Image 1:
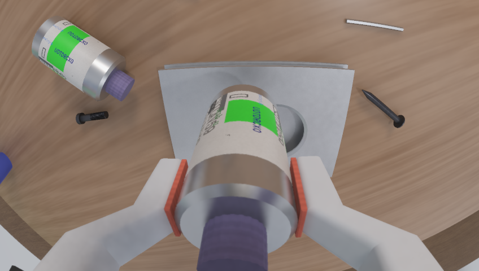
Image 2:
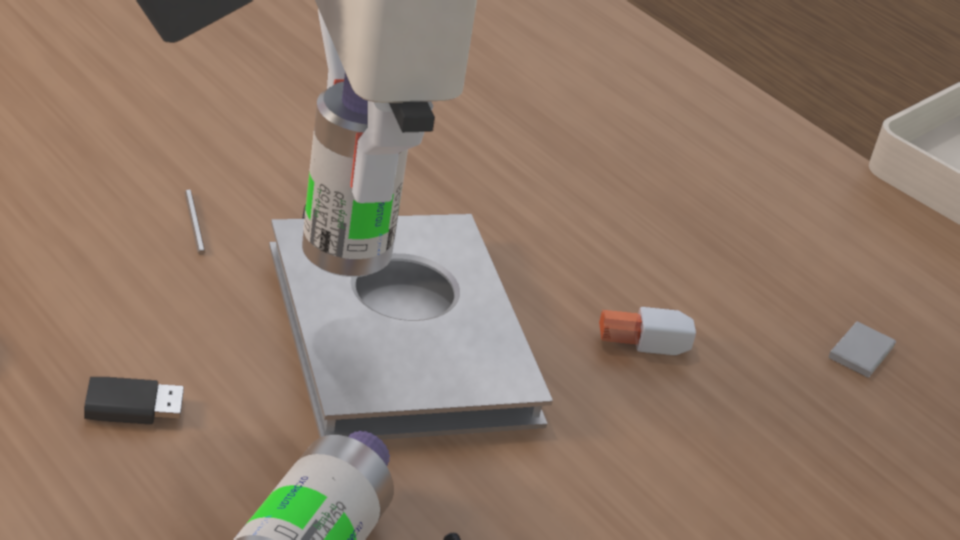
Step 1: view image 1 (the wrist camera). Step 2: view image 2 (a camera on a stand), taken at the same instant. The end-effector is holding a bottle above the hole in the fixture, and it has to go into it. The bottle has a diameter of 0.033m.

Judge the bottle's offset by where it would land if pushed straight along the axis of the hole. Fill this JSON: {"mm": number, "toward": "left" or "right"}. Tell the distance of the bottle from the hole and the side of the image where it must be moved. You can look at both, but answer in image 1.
{"mm": 16.7, "toward": "right"}
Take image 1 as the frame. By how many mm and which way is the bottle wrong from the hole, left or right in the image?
16.7 mm left
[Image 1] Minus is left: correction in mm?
16.7 mm
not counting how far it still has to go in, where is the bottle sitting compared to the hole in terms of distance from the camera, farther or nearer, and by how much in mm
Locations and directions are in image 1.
nearer, 31.9 mm
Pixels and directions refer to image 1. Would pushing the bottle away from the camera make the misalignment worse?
No
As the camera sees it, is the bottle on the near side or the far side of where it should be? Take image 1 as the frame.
the near side
